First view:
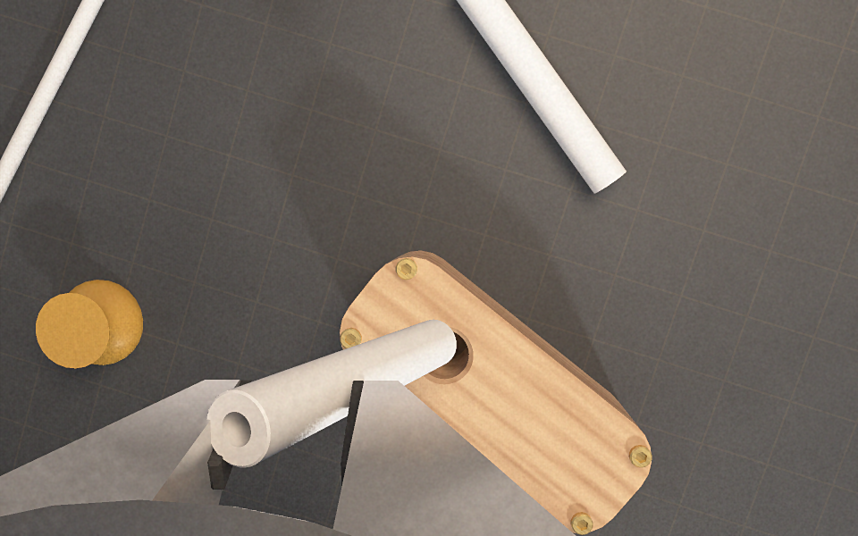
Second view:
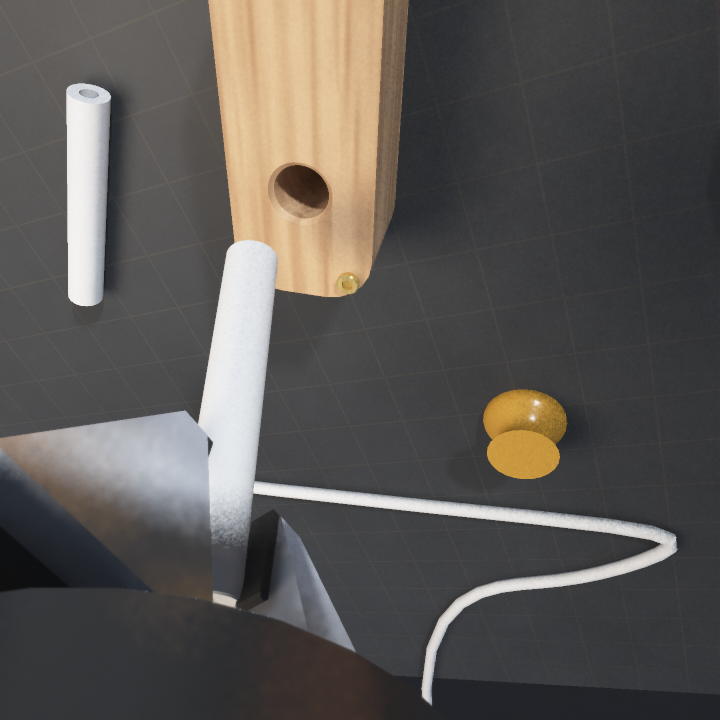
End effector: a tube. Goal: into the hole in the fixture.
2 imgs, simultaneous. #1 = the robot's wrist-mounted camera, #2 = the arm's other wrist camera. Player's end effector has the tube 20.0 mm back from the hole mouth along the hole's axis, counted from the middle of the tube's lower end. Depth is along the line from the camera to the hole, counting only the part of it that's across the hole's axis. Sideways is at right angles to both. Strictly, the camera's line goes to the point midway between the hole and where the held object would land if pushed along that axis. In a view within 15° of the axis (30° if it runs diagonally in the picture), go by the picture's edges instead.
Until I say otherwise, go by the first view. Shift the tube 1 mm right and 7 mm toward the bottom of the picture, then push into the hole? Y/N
No. Tilt the tube's tail end 20° right, pivoting on its tip. Then make that move, and guide it straight in.
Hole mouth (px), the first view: (443, 355)
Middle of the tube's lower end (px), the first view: (434, 342)
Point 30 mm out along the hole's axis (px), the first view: (438, 384)
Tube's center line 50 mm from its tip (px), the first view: (315, 394)
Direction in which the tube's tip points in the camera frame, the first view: [0.39, -0.07, 0.92]
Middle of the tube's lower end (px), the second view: (252, 258)
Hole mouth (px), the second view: (300, 194)
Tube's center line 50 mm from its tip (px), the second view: (222, 479)
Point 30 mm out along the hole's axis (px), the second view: (255, 264)
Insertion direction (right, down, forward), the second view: [0.22, -0.63, 0.74]
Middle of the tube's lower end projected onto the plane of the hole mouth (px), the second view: (281, 214)
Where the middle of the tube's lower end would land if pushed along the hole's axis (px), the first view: (438, 328)
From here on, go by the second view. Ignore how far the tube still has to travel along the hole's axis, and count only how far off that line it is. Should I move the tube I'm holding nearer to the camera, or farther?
I should move it nearer.
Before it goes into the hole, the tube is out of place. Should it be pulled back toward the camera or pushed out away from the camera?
Pulled back
